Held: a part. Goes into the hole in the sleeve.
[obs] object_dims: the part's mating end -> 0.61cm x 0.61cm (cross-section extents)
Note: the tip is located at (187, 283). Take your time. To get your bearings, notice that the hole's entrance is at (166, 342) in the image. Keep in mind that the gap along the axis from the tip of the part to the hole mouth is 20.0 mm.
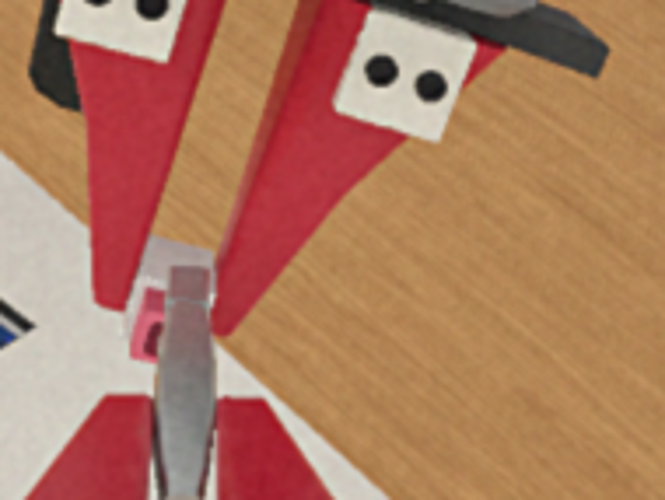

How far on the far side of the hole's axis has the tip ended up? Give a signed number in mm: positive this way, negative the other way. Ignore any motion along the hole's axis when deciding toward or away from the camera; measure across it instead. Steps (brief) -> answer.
Tip at (187, 283), hole at (166, 342)
Gap along the axis ≈ 20.0 mm
Pushed straight in, it lands at (188, 221)
Its miss has a component of 121.0 px nearer to the camera
Scale that way ≈ 5.44 px/mm
Offset = 121.0 / 5.44 = 22.2 mm
Answer: -22.2

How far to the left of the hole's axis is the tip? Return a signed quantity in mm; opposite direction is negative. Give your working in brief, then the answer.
Tip at (187, 283), hole at (166, 342)
Gap along the axis ≈ 20.0 mm
Pushed straight in, it lands at (188, 221)
Its miss has a component of 19.0 px to the right
Scale that way ≈ 6.25 px/mm
Offset = 19.0 / 6.25 = 3.0 mm
Answer: -3.0

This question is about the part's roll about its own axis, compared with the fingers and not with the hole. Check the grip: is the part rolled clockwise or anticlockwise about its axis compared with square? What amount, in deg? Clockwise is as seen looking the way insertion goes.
3° clockwise

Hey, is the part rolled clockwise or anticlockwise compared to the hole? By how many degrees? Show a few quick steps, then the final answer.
Across its tip, its midline runs from (165, 282) to (209, 285)
Matched to the hole, that would run from (166, 278) to (208, 289)
So it's rolled about 13° anticlockwise
Answer: 13° anticlockwise

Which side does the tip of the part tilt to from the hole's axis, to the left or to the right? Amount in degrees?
1° right

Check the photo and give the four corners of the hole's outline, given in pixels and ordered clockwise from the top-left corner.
(151, 320), (192, 330), (180, 363), (140, 353)

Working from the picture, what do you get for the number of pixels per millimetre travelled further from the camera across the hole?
5.1

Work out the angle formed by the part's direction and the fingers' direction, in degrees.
0

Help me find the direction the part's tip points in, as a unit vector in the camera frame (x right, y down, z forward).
[0.01, -0.59, 0.81]

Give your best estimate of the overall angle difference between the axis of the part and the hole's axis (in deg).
1
